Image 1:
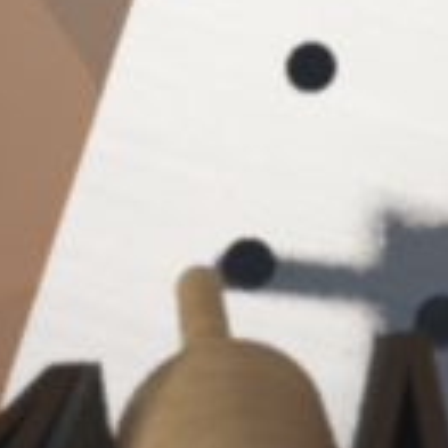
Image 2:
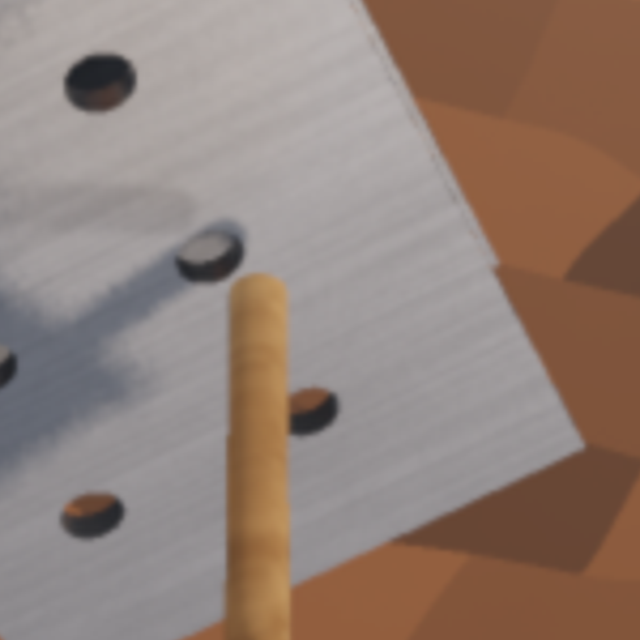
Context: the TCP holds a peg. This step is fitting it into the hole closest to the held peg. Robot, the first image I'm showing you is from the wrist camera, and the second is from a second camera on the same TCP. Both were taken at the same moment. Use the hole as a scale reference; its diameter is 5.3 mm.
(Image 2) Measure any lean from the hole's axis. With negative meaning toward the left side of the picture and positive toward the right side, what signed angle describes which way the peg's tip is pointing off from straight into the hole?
+15°

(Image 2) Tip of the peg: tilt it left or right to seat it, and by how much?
Left by 15°

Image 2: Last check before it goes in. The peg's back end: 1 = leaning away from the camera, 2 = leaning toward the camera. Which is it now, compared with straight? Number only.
1

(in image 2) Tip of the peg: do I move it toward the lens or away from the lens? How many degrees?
Away from the lens, 5°

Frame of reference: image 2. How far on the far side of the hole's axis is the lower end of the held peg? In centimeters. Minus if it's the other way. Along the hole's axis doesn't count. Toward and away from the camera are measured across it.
-0.2

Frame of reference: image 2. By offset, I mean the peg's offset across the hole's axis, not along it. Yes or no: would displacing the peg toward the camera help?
No

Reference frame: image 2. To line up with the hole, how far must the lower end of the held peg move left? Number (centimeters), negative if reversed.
0.3

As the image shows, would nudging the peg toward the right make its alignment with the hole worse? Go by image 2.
Yes

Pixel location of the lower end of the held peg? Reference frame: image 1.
[198, 286]

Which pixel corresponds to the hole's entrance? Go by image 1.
[248, 264]

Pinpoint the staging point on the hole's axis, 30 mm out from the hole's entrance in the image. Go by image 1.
[169, 348]

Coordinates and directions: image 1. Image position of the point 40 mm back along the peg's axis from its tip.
[220, 437]

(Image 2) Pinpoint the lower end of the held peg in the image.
[258, 292]

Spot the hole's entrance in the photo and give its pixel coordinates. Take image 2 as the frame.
[210, 257]

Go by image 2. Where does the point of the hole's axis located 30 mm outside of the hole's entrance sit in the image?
[307, 556]

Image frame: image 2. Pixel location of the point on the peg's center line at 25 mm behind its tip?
[257, 592]

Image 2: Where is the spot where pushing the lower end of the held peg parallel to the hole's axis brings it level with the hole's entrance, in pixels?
[236, 229]

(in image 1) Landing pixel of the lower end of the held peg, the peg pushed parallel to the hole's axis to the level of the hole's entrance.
[215, 269]

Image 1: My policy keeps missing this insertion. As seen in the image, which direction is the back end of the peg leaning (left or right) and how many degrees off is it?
Right, 15 degrees

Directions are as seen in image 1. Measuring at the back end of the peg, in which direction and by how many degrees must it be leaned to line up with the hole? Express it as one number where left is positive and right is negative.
+15°
